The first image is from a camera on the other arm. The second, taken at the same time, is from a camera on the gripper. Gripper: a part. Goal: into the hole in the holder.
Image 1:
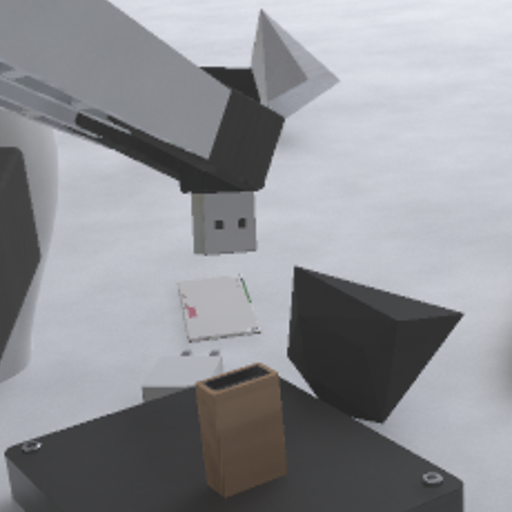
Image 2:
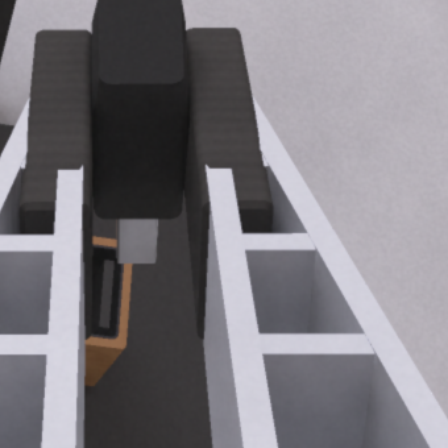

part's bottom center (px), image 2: (135,220)
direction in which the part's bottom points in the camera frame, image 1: [0.04, 0.99, 0.10]
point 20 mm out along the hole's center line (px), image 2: (131,244)
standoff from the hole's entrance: 26.2 mm
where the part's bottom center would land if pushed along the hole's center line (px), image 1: (238,375)

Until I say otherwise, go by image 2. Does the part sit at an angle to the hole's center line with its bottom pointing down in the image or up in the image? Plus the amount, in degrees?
down, 10.6 deg

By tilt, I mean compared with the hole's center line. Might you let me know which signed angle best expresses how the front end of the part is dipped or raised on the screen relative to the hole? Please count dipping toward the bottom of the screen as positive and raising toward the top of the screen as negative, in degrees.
+10.6°

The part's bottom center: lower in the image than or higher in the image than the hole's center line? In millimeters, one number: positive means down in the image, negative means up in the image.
-0.9

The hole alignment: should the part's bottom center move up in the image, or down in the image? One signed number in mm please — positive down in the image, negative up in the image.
0.9

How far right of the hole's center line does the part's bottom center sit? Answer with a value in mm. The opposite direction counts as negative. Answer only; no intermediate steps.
-0.7

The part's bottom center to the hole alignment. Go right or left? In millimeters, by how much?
right, 0.7 mm
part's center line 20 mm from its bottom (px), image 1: (220,149)
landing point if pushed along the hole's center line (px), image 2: (96,284)

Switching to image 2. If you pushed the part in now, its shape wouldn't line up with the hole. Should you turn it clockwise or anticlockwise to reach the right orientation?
Turn it clockwise.

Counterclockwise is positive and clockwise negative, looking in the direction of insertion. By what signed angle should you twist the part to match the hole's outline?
-3.8°
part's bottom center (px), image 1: (225,253)

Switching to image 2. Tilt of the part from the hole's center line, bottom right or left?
right

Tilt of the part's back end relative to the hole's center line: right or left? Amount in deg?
left, 10.7 deg
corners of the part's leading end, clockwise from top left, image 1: (193,255), (245,250), (257,251), (205,255)
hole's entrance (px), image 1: (236,378)
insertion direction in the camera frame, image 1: [0.07, 0.93, 0.36]
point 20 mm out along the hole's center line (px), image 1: (227,285)
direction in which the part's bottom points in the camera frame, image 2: [0.04, 0.51, 0.86]
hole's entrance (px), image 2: (101,291)
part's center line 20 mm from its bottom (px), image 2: (138,123)

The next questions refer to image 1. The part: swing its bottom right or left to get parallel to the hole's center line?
right

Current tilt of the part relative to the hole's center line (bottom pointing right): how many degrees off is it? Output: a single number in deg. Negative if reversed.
-3.0
